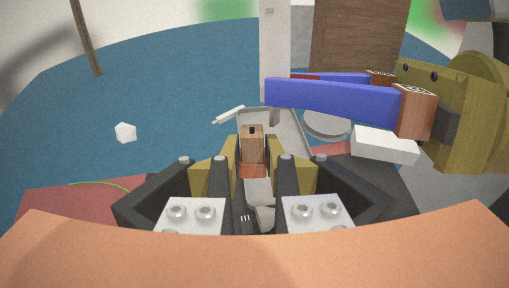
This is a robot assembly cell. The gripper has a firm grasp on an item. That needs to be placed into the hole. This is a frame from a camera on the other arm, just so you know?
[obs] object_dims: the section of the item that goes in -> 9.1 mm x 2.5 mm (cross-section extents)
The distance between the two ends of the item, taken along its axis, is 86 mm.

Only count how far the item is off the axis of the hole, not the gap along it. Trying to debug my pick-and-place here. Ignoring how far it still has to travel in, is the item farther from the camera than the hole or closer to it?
Farther
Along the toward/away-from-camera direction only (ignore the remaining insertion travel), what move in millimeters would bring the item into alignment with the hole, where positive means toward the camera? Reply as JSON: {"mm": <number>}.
{"mm": 5}
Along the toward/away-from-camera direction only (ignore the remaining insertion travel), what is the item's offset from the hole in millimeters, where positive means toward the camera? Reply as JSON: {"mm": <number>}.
{"mm": -5}
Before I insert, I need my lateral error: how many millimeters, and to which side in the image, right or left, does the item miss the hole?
12 mm, right
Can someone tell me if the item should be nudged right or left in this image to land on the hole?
It should be nudged left.
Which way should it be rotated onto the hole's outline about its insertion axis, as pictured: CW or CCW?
CCW
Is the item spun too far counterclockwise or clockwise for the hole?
Clockwise
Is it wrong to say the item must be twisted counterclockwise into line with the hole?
No
